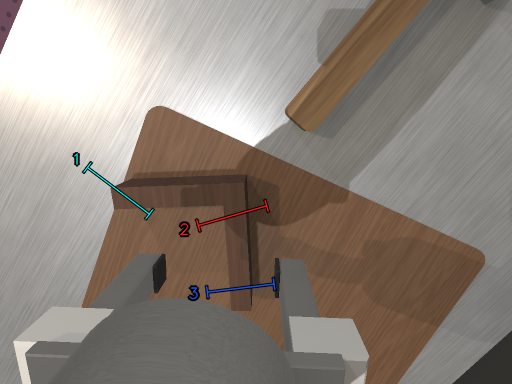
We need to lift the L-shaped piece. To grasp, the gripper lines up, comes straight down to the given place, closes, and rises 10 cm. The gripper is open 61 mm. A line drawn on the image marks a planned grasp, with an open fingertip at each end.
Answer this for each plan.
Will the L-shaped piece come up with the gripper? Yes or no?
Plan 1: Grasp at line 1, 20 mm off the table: No
